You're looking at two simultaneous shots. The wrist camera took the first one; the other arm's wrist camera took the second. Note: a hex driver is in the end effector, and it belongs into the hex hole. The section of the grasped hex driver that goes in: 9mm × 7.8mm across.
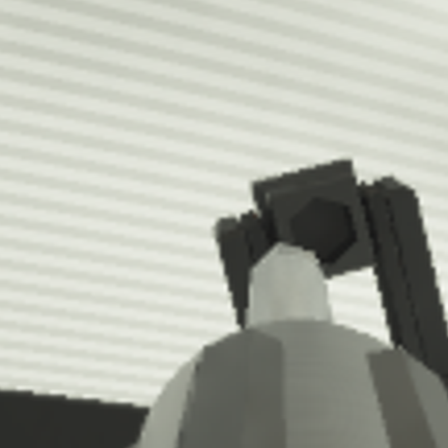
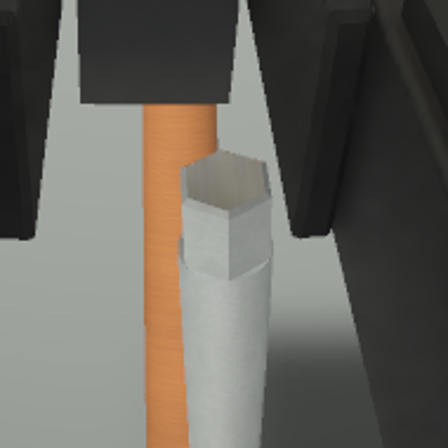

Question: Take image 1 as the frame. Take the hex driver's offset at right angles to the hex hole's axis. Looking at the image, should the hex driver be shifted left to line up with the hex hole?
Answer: No
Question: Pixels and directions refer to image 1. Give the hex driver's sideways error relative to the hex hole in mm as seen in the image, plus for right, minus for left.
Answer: -5.4 mm
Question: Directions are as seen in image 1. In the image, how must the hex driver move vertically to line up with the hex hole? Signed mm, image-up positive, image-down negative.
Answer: +5.0 mm
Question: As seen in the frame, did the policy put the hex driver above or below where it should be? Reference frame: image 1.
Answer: Below
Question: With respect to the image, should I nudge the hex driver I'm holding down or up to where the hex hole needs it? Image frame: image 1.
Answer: up
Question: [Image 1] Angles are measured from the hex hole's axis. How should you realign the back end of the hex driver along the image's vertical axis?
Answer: Tilt it up
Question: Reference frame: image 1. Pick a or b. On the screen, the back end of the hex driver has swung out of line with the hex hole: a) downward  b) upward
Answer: a
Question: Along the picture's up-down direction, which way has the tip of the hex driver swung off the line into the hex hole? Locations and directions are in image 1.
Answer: Upward
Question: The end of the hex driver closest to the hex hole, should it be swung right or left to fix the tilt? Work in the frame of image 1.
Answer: It should be swung left.
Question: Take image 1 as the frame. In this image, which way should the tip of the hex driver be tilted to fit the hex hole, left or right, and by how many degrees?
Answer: Left, 3.0 degrees
